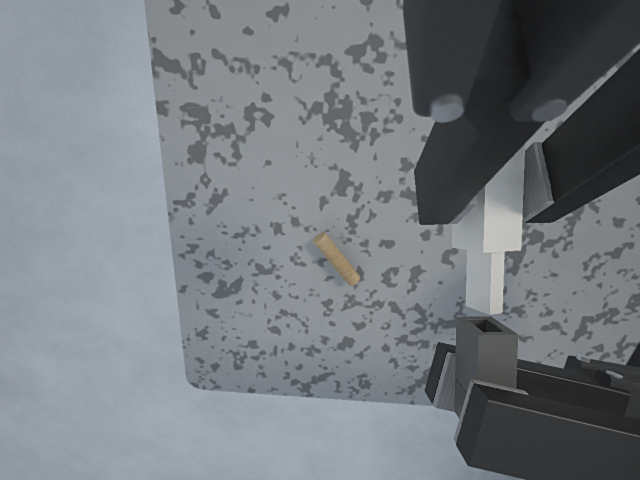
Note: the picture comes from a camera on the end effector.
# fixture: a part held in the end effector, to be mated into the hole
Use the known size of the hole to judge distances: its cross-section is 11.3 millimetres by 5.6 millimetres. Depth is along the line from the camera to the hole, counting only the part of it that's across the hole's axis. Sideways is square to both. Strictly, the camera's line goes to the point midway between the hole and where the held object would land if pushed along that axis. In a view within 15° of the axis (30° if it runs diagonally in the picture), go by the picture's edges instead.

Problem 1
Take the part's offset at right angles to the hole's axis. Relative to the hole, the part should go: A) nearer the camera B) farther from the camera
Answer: A
